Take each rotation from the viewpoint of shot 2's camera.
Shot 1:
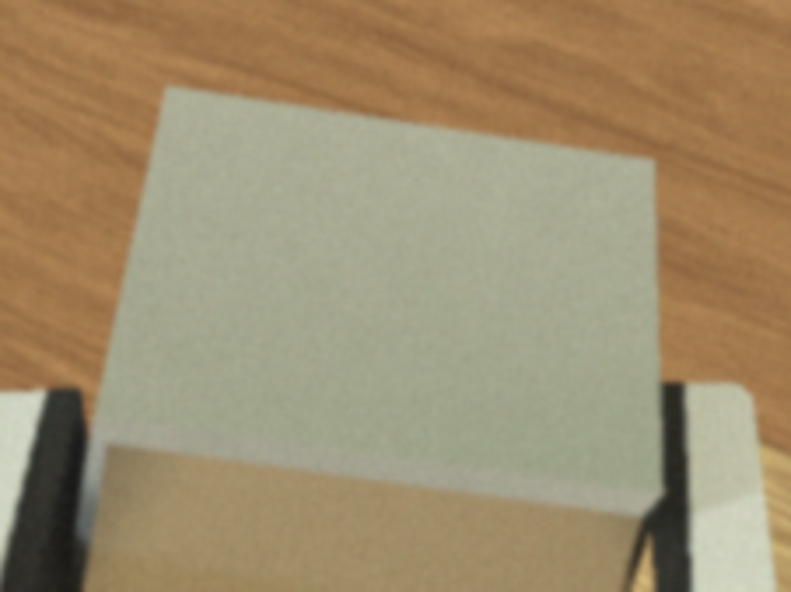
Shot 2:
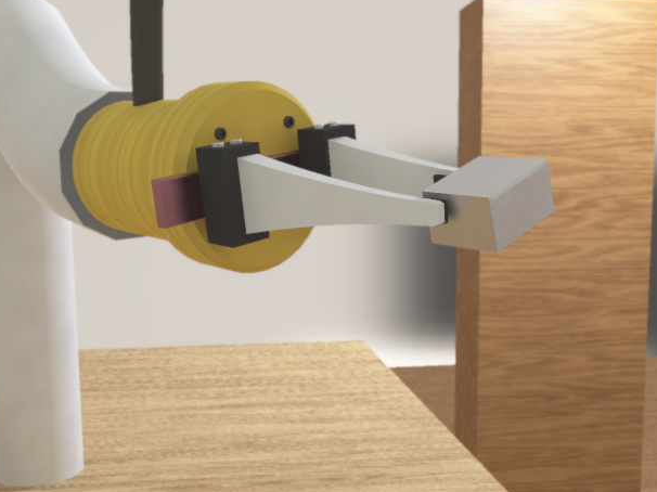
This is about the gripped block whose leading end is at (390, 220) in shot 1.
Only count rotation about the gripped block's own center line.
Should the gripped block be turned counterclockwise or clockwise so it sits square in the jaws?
clockwise
